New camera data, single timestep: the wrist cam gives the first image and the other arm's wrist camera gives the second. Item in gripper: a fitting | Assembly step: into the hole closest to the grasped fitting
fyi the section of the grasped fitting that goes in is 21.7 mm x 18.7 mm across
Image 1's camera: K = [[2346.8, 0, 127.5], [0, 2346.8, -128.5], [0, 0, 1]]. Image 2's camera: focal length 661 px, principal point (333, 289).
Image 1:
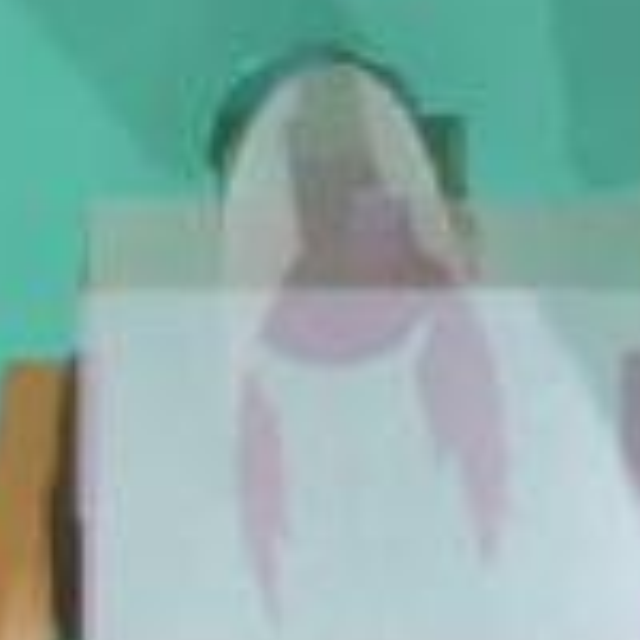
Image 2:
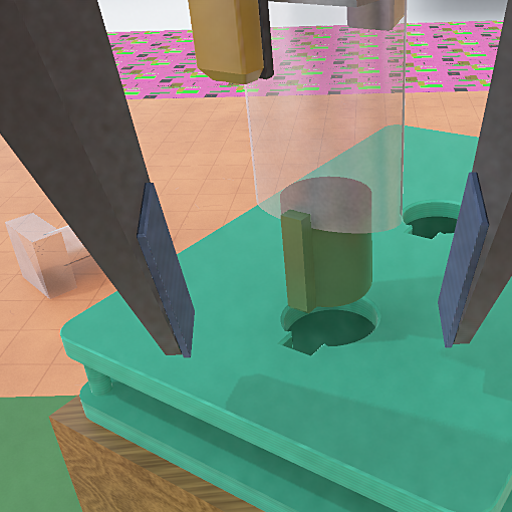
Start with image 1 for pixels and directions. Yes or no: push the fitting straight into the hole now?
Yes. It's lined up and straight, so guide it straight in.
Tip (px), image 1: (319, 182)
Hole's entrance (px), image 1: (318, 155)
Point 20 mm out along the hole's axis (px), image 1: (331, 224)
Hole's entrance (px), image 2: (330, 316)
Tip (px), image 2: (329, 284)
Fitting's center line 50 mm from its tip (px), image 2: (319, 49)
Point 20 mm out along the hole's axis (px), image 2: (327, 237)
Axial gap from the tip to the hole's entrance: 8.1 mm
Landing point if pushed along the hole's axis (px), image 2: (331, 315)
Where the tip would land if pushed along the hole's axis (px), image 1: (314, 156)
